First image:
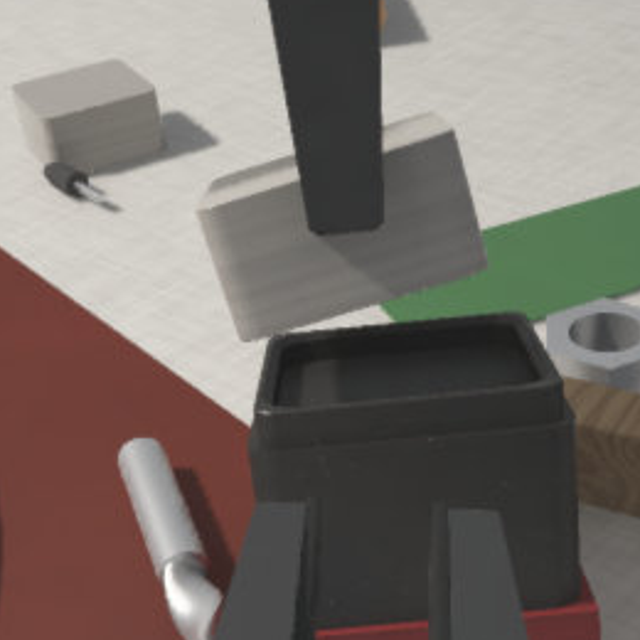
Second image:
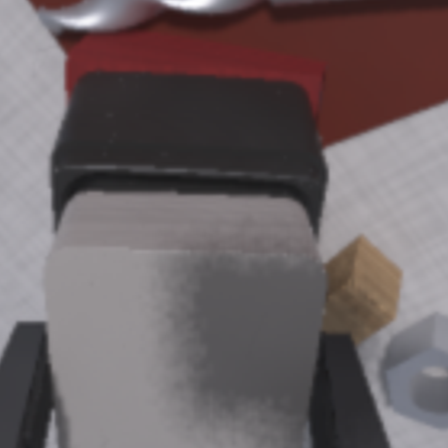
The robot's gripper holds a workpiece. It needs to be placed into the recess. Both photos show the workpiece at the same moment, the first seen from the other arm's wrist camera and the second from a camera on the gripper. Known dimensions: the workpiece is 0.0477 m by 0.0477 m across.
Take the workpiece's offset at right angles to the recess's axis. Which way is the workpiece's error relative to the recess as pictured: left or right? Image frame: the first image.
Left
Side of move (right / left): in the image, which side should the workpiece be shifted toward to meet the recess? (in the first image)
Right
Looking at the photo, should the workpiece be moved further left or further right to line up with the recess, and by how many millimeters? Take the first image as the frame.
Further right, 6.8 mm
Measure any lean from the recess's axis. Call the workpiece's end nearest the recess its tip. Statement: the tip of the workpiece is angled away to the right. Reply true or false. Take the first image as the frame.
true
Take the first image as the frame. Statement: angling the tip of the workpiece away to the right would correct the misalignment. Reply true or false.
false
